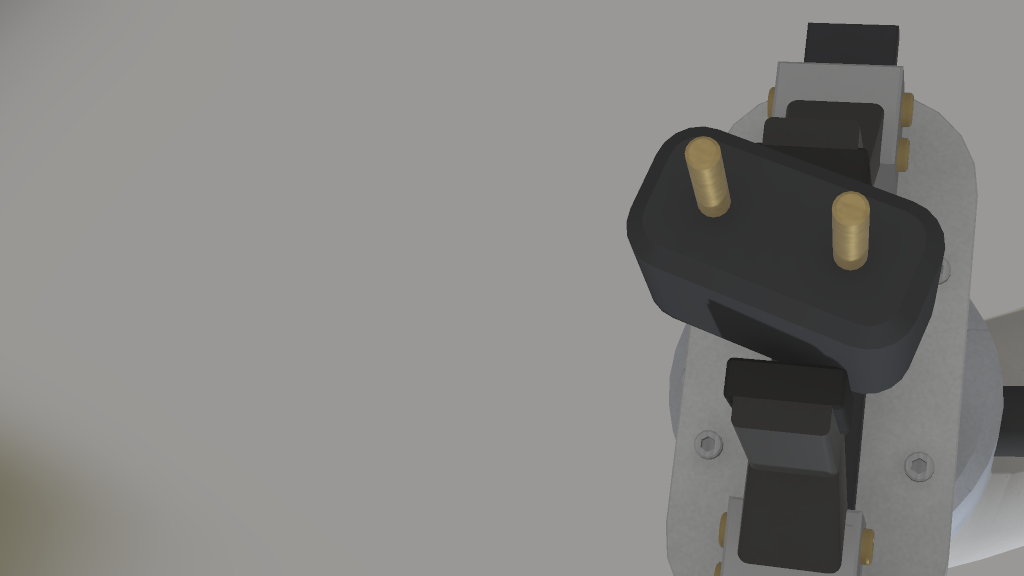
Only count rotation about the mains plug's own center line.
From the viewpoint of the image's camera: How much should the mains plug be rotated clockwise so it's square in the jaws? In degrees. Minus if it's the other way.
-17.3
